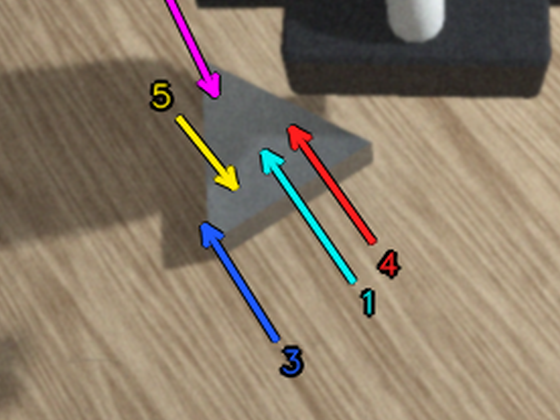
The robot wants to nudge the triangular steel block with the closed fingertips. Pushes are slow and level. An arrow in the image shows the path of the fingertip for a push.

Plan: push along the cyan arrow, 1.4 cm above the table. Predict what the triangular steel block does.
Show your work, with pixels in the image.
The push goes from (352, 280) to (264, 152).
In the image, it goes mostly up.
The center of mass is at (263, 154). Projected to the push's height, it's at (262, 149).
The push's line passes through the center of mass.
Pushing up, through the center of mass, slides it with almost no turn.
Answer: It slides along with almost no turn.
